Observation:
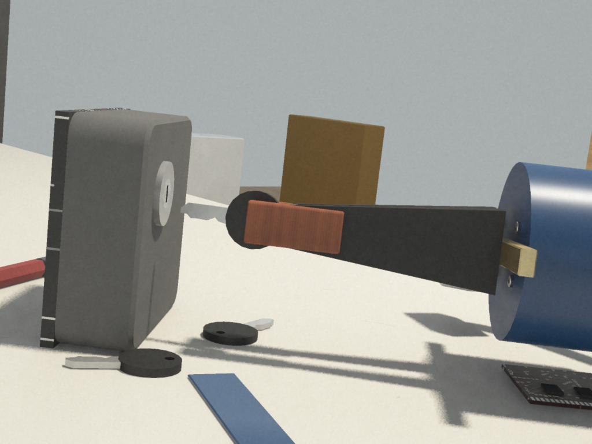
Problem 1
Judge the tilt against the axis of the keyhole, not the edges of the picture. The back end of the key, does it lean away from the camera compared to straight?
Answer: No

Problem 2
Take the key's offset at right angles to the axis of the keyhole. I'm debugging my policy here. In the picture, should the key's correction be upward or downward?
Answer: Upward

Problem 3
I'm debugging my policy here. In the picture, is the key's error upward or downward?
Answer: Downward
